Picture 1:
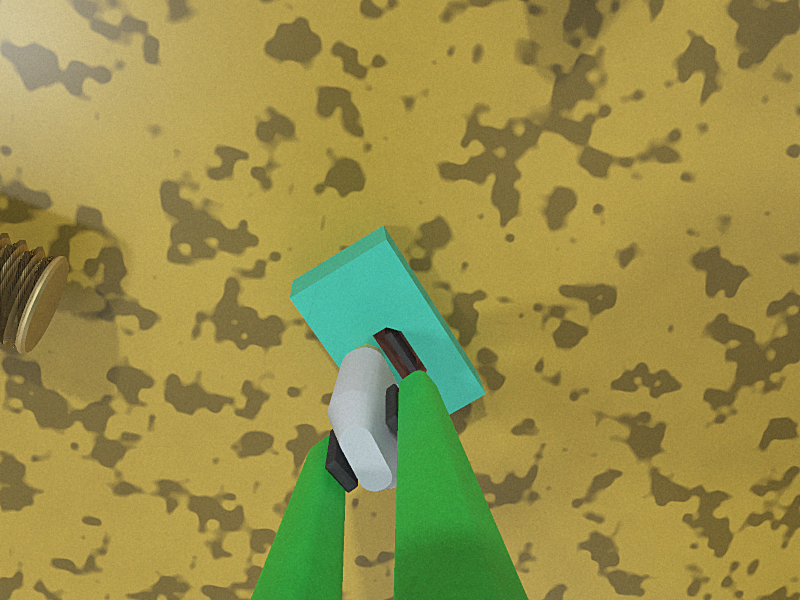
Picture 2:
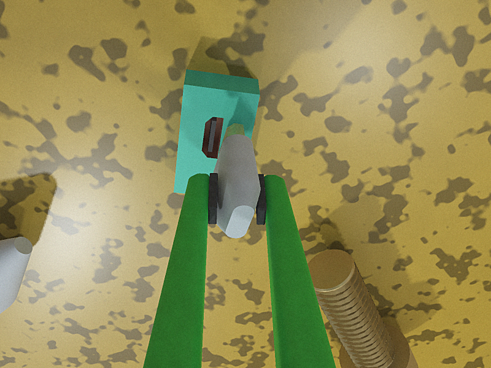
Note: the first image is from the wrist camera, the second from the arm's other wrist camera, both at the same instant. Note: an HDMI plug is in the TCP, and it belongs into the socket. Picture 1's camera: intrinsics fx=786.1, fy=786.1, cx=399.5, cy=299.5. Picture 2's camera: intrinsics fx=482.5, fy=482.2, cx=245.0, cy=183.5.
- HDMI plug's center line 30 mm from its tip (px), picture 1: (368, 446)
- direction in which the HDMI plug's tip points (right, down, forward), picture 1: [0.04, -0.32, 0.95]

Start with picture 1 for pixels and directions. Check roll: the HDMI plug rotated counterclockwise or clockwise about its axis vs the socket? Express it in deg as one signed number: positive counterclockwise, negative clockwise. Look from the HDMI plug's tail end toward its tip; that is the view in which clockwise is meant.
-6
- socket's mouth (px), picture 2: (212, 138)
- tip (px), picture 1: (380, 372)
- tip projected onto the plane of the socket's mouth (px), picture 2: (229, 139)
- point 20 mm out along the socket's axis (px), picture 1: (411, 403)

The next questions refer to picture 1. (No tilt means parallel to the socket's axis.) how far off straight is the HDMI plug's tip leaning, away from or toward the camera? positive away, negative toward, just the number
+2°
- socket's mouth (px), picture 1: (403, 357)

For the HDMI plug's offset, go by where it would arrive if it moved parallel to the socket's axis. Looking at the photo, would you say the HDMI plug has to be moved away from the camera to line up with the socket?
No

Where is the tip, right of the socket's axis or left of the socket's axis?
left
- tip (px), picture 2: (229, 141)
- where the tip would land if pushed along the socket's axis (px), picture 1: (380, 371)

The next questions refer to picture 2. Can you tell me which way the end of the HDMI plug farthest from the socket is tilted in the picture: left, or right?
Right

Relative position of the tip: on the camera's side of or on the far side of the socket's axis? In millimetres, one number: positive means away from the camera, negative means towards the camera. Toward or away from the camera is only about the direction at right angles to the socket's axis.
+0.5
